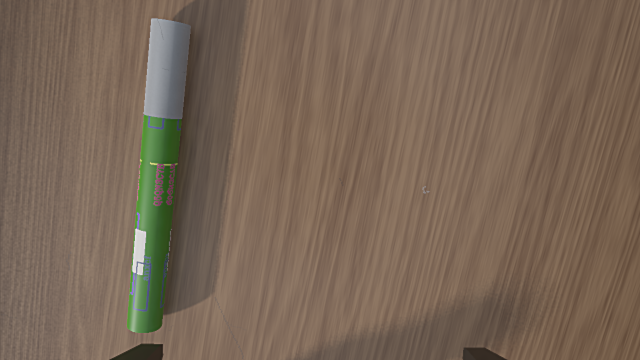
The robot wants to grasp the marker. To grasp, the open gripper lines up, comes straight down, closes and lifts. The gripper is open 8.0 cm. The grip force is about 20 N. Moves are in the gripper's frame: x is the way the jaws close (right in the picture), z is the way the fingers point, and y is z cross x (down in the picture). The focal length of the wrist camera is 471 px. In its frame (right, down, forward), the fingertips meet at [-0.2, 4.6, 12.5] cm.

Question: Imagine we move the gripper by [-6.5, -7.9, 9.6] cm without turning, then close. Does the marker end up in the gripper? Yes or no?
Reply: Yes
